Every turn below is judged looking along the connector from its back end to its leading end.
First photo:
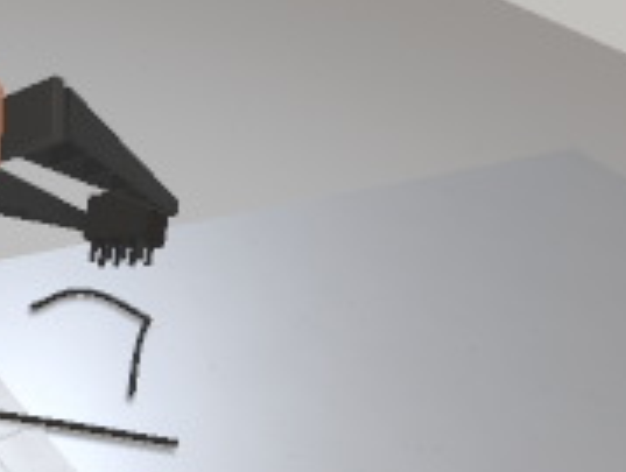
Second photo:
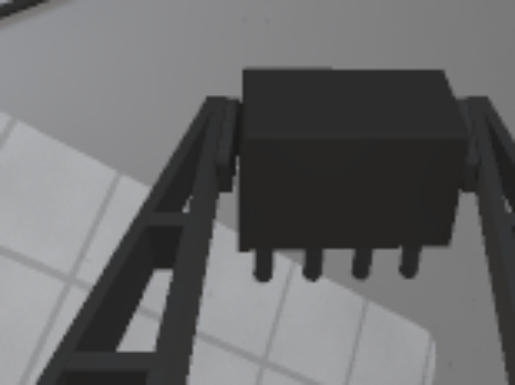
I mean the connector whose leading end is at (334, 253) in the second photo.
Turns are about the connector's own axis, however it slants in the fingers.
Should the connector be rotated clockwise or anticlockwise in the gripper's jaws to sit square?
Clockwise
